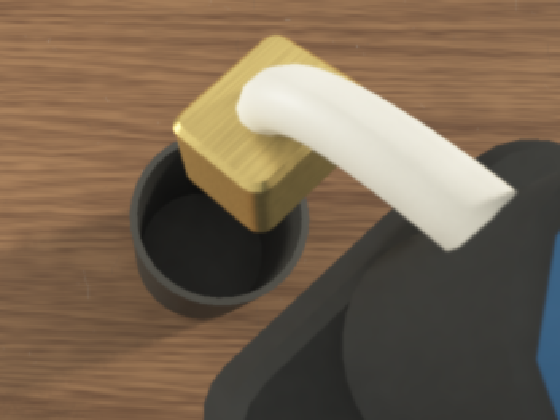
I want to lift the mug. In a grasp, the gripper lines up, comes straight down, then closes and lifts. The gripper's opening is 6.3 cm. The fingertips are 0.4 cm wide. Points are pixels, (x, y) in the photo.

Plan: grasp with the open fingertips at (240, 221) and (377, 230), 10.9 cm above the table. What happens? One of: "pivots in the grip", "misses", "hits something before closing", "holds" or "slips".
misses
